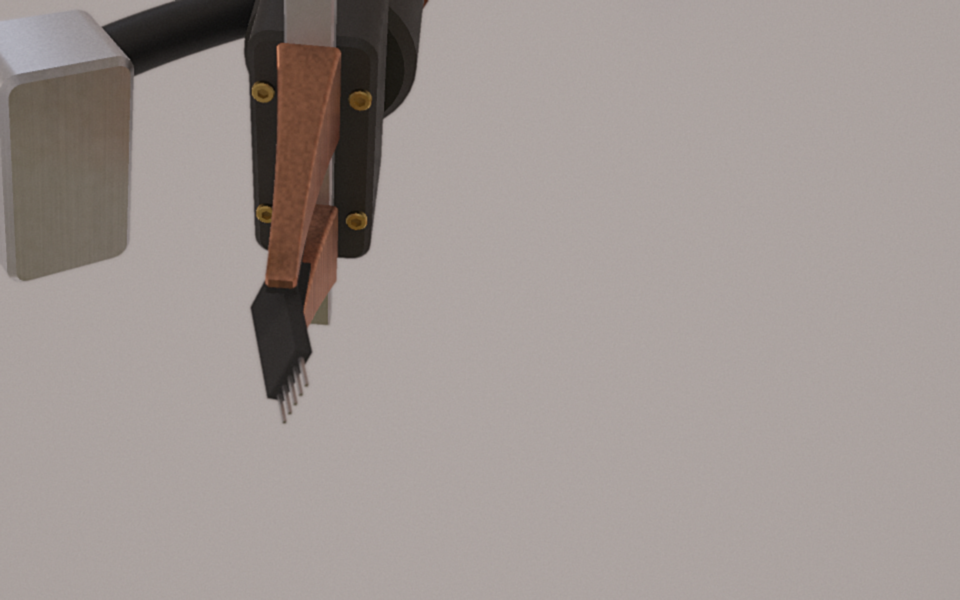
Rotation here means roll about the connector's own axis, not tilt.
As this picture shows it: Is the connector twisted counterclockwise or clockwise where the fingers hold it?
Clockwise
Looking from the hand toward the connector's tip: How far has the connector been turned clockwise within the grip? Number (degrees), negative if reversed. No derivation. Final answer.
-24.1
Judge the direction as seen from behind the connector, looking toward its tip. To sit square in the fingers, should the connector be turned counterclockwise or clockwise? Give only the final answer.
Clockwise
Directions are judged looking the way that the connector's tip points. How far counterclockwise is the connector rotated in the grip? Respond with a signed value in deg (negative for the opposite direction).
24.1
